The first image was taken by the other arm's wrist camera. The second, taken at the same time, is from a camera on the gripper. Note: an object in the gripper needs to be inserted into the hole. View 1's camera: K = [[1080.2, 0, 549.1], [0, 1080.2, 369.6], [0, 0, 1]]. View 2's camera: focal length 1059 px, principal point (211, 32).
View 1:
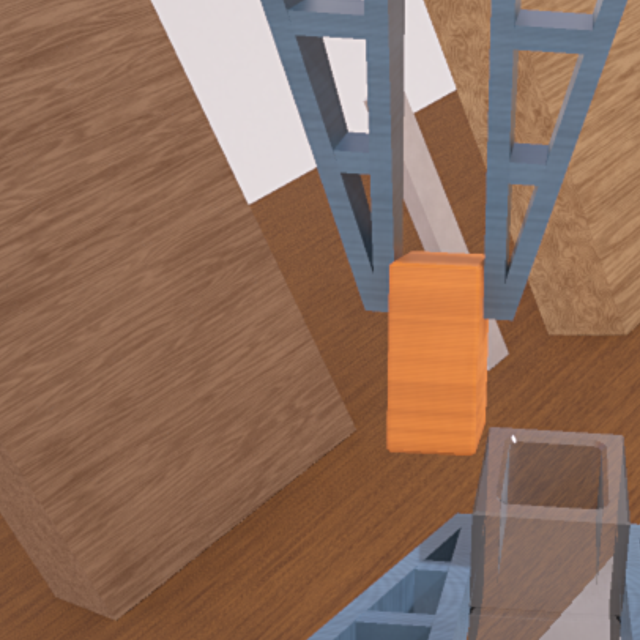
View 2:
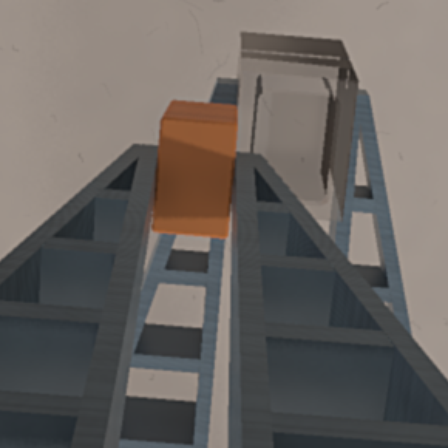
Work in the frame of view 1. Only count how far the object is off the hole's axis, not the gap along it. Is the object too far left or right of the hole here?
left
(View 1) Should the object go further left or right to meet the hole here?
right
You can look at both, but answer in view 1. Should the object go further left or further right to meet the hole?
right
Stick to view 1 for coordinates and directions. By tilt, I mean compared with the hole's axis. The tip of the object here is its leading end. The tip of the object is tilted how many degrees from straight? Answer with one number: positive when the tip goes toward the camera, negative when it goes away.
+10.8°
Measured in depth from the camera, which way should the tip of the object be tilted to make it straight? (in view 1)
Away from the camera
